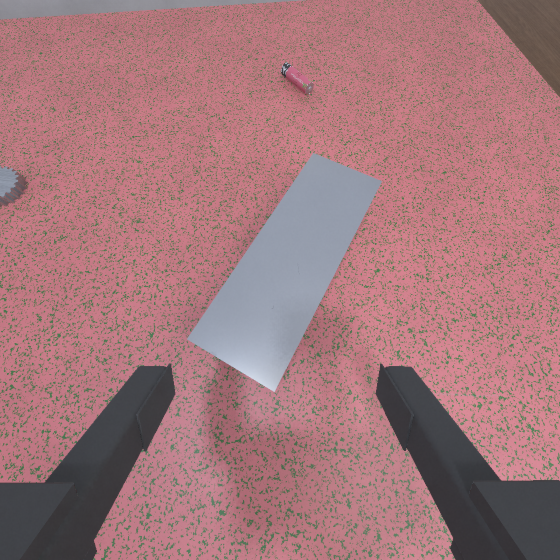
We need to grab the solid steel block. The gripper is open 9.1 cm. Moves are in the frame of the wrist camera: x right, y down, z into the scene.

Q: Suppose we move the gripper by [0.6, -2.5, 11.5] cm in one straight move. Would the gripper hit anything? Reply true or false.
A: true

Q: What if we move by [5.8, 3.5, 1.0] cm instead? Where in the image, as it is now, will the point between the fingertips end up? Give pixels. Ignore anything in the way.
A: [396, 442]

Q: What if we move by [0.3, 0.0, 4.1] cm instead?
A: [282, 352]

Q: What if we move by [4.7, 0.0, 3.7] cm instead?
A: [356, 354]

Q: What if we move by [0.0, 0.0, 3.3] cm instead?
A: [277, 356]

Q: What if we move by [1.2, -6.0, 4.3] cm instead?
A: [296, 254]

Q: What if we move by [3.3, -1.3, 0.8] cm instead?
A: [346, 345]

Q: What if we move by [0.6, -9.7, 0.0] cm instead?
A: [290, 160]

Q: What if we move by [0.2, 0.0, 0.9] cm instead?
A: [280, 371]
